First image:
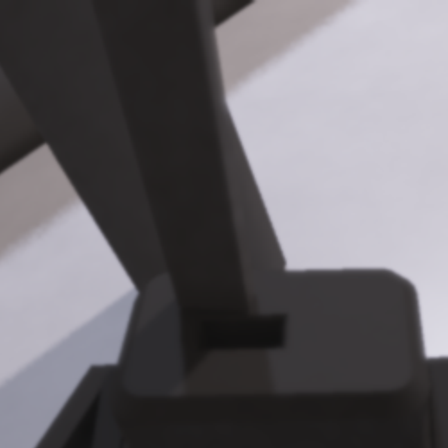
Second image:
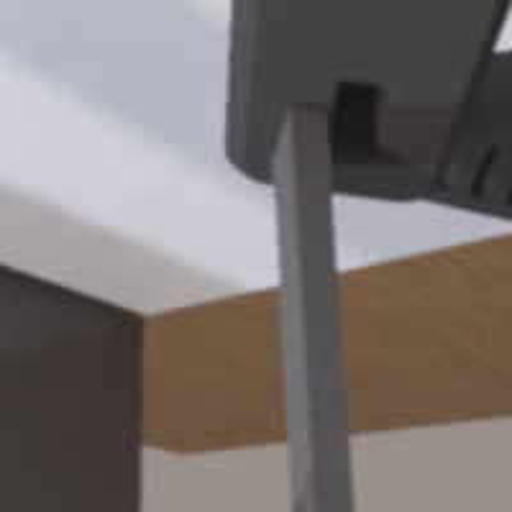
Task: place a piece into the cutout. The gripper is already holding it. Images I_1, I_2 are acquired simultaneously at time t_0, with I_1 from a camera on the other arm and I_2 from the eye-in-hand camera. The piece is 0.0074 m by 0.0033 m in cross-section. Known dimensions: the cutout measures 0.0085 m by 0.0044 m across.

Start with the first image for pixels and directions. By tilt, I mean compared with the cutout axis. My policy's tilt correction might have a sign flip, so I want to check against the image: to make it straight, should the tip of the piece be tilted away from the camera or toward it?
The tip should be tilted toward the camera.

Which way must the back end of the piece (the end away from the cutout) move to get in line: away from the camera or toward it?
Away from the camera

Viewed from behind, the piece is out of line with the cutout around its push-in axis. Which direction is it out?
Clockwise

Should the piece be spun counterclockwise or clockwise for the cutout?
Counterclockwise

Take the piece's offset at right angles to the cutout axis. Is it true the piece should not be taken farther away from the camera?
Yes

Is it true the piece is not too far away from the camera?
No
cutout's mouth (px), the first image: (241, 331)
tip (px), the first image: (216, 297)
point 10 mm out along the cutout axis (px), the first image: (226, 248)
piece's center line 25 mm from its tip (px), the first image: (164, 54)
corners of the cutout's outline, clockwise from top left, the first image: (201, 318), (284, 316), (282, 346), (196, 348)
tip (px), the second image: (298, 138)
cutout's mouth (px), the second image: (357, 121)
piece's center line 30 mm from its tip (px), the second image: (317, 442)
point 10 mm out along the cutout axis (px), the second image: (356, 218)
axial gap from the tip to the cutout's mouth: 0 mm
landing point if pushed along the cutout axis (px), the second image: (298, 135)
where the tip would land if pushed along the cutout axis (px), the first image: (217, 299)
